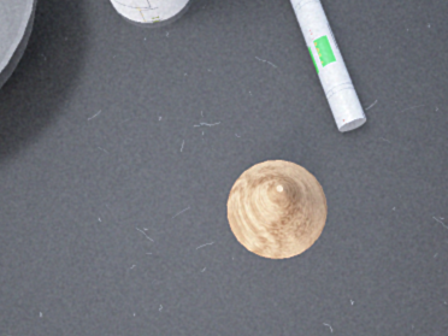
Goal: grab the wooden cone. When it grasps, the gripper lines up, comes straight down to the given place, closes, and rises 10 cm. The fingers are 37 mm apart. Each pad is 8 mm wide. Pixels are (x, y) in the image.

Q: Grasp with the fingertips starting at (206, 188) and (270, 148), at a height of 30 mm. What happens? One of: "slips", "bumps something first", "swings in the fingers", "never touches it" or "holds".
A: never touches it
